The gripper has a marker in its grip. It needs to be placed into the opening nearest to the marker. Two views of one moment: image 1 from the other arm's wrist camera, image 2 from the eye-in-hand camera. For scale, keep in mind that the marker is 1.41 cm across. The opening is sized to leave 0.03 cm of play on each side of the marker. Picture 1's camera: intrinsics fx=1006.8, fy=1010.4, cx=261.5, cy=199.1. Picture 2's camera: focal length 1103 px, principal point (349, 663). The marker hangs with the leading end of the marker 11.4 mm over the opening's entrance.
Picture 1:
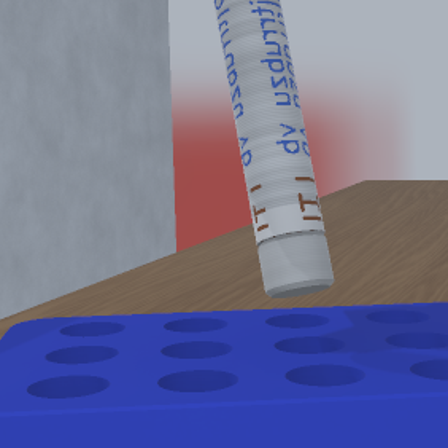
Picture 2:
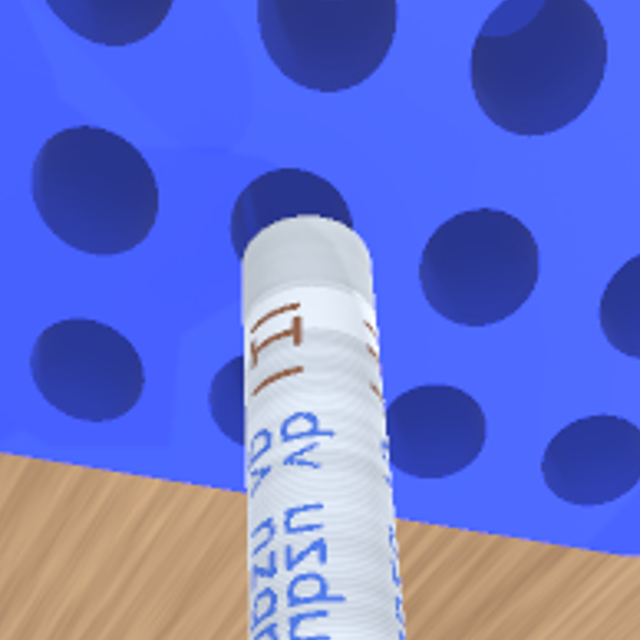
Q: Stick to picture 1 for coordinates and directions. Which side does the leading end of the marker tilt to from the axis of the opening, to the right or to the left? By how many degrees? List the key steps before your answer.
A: Leading end at (300, 291)
50 mm back along its center line: (258, 61)
If it were straight, that would be at (295, 40)
The difference has a component of 39.5 px to the left
At about 4.88 px/mm, that's 39.5 / 4.88 = 8.1 mm
Its rear end leans asin(8.1 / 50) = 9° that way, so its leading end points to the right
Final answer: Right, 9 degrees
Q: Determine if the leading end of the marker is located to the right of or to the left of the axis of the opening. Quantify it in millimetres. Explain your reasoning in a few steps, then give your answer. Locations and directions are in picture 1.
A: Leading end at (300, 291), opening at (309, 344)
Gap along the axis ≈ 11.4 mm
Pushed straight in, it lands at (301, 347)
Its miss has a component of 8.1 px to the left
Scale that way ≈ 4.91 px/mm
Offset = 8.1 / 4.91 = 1.6 mm
Final answer: Left, 1.6 mm
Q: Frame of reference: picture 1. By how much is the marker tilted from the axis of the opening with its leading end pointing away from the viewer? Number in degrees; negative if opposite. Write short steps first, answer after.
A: If it were straight, the marker would be seen about 79° from end-on
It's seen about 98° from end-on
Its rear end leans 98 - 79 = 19° away from the viewer, so its leading end points toward the viewer
Final answer: -19
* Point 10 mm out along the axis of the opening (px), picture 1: (308, 296)
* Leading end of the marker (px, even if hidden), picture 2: (306, 261)
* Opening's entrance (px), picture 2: (291, 232)
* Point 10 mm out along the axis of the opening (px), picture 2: (288, 267)
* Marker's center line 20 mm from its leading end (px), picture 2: (314, 403)
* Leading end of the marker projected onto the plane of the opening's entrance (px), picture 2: (309, 222)
